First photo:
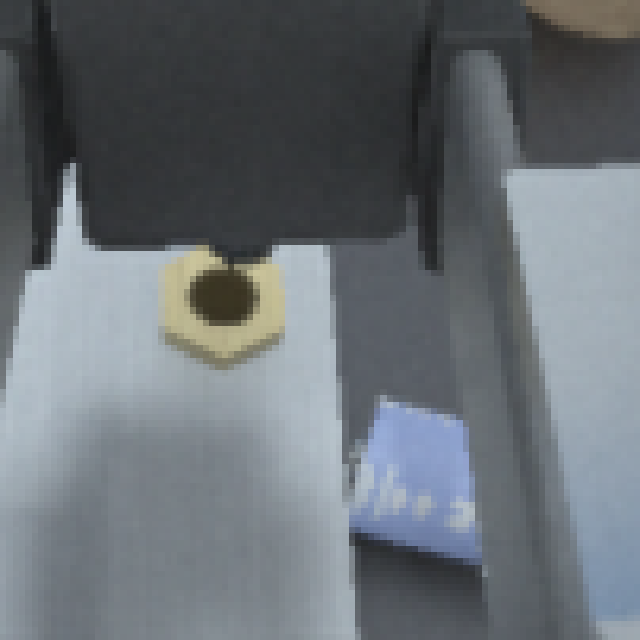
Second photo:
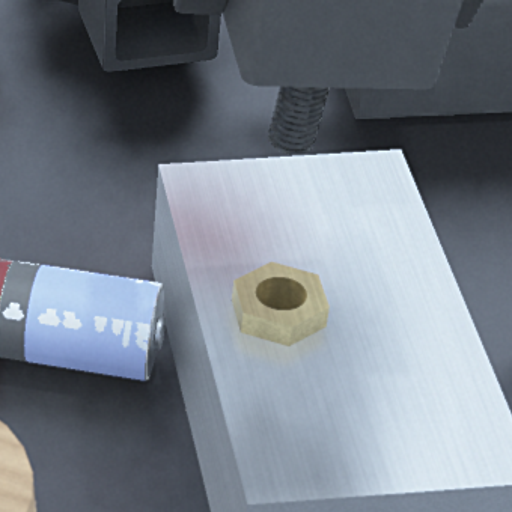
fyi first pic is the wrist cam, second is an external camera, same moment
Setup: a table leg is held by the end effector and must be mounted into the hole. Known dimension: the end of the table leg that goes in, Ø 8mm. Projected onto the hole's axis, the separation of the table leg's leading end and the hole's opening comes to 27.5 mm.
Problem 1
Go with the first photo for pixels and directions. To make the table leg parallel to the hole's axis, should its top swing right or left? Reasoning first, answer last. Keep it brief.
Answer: Tip at (242, 239)
30 mm back along its center line: (238, 75)
If it were straight, that would be at (268, 90)
The difference has a component of 32.4 px left
At about 10.52 px/mm, that's 32.4 / 10.52 = 3.1 mm
Its top leans asin(3.1 / 30) = 6° that way, so its tip points right
Answer: right
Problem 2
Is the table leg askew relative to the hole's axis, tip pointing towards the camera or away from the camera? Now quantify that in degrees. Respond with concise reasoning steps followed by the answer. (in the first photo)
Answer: If it were straight, the table leg would be seen about 29° from end-on
It's seen about 32° from end-on
Its top leans 32 - 29 = 3° away from the camera, so its tip points towards the camera
Answer: 3° towards
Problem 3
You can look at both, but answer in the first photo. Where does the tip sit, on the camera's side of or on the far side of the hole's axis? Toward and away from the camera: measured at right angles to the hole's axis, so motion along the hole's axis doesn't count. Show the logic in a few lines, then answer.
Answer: The first photo: tip at (242, 239), hole at (223, 296)
The second photo: tip at (290, 140), hole at (281, 293)
Let g be the gap along the axis, d the offset away from the first photo's camera, and s the offset to the right in the first photo
s ≈ 1.1 mm
In the first photo it looks 6.7 mm out along the axis: 0.46 g + 0.89 d = 6.7
In the second photo it looks 25.2 mm out along the axis: 0.76 g - 0.64 d - 0.07 s = 25.2
Solving: g = 27.6 mm, d = -6.7 mm
Answer: camera's side
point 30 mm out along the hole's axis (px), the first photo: (243, 176)
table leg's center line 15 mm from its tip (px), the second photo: (310, 67)
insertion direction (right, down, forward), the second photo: [0.00, 0.72, 0.70]
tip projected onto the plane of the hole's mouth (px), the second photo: (274, 268)
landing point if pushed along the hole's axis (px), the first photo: (224, 344)
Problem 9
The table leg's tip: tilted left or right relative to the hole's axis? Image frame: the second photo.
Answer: left
